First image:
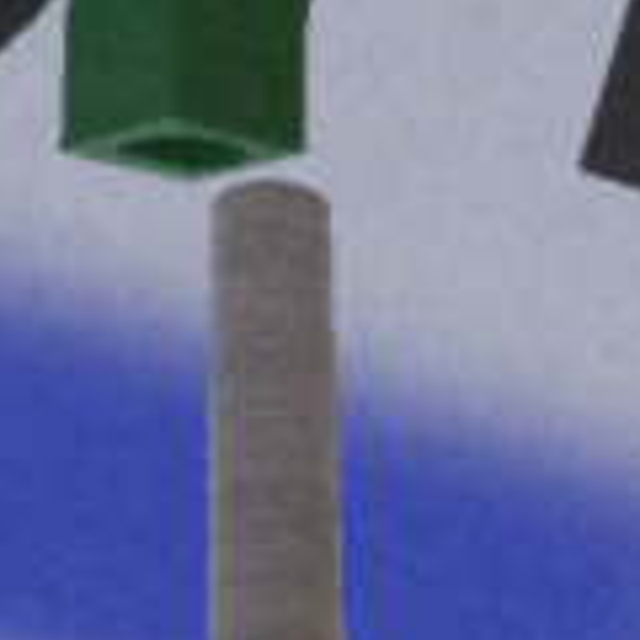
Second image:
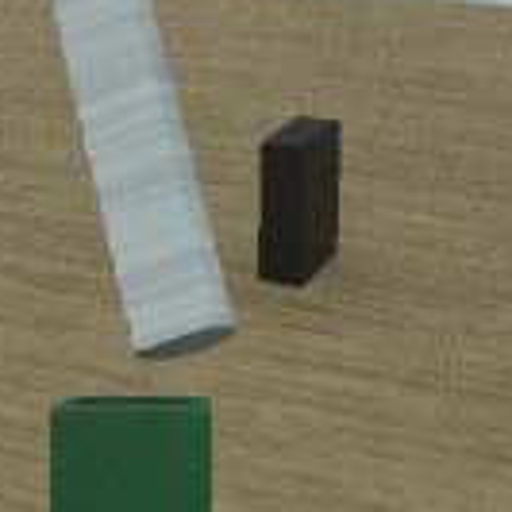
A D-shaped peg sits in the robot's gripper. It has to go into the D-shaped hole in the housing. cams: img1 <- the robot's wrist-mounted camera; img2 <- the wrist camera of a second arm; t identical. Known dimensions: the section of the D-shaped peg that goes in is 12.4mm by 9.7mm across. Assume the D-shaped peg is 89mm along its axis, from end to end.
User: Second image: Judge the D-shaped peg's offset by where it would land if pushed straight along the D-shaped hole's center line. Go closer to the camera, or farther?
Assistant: Closer.

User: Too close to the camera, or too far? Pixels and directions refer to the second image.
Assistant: Too far.

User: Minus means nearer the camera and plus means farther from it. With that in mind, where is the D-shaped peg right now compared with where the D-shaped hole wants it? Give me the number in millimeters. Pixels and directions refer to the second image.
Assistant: +6.4 mm

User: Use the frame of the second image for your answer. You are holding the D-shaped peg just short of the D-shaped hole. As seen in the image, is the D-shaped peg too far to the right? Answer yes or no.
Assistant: Yes

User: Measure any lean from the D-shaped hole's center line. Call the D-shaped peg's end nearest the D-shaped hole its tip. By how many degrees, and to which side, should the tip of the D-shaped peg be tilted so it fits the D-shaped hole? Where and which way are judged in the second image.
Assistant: 13.3° to the left

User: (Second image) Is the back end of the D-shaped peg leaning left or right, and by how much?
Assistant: Left, 13.3°

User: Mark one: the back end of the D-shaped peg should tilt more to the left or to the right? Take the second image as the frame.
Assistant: right

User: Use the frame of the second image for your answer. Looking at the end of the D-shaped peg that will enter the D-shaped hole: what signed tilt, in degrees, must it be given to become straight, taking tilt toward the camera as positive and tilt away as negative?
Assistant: -17.3°

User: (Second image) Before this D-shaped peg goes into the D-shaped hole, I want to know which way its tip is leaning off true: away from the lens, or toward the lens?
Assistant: Toward the lens
